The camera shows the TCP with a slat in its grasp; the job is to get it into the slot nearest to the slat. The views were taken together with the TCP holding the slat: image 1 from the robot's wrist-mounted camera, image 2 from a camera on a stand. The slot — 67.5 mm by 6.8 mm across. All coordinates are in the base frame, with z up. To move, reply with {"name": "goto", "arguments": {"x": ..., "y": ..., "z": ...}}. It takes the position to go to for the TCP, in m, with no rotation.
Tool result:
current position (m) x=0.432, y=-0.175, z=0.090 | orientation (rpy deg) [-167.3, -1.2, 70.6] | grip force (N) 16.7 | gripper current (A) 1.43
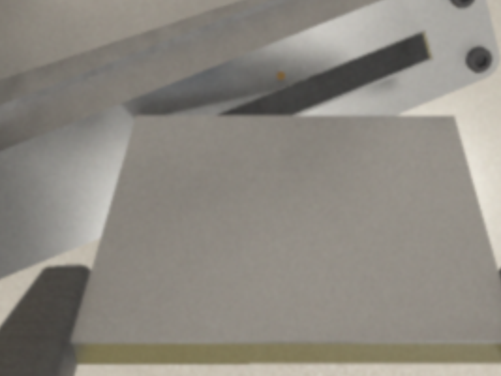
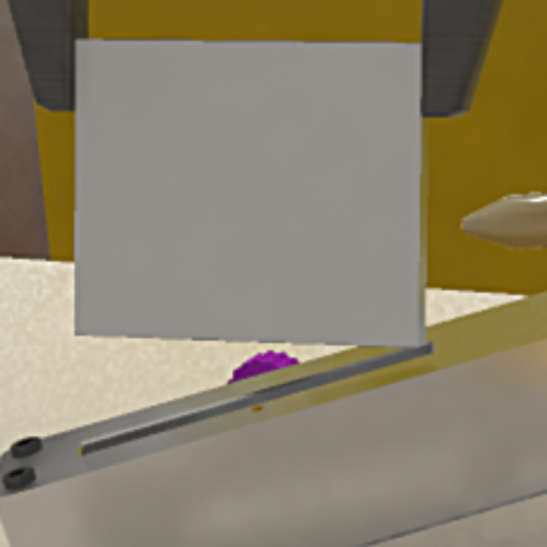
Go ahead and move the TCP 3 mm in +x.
{"name": "goto", "arguments": {"x": 0.435, "y": -0.175, "z": 0.090}}
